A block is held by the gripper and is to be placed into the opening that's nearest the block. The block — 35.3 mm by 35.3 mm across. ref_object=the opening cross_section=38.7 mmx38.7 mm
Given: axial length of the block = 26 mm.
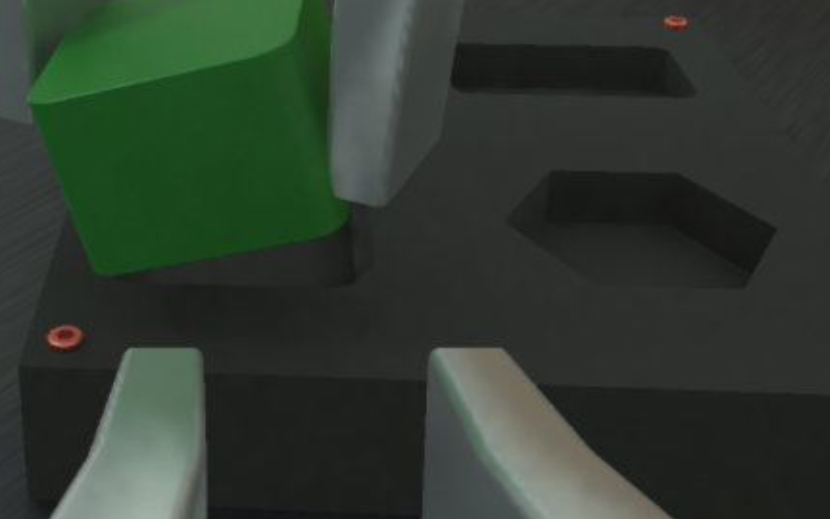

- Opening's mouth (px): [235, 213]
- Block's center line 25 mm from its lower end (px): [177, 30]
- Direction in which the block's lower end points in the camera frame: [0.30, 0.87, 0.39]
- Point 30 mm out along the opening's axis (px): [236, 38]
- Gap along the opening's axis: 1.5 cm
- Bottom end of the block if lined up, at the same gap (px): [236, 127]
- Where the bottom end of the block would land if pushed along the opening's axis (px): [229, 285]

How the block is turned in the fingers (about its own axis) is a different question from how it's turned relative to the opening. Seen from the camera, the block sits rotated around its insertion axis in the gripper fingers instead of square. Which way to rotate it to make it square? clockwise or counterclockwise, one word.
clockwise

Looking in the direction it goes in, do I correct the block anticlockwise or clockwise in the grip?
clockwise

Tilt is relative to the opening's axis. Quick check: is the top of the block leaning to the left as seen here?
Yes.

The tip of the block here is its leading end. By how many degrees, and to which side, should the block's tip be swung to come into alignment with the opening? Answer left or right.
16.7 degrees, left

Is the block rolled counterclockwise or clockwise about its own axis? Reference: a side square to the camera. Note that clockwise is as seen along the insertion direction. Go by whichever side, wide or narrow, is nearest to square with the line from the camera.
Clockwise

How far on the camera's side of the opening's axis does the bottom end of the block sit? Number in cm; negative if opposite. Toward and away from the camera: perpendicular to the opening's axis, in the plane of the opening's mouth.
2.1

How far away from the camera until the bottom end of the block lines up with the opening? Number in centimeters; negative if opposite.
2.1

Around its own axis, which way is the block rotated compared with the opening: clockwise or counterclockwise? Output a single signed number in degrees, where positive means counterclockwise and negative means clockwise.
-5.1

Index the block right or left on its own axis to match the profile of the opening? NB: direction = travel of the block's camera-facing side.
Right
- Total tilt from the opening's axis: 16.7°
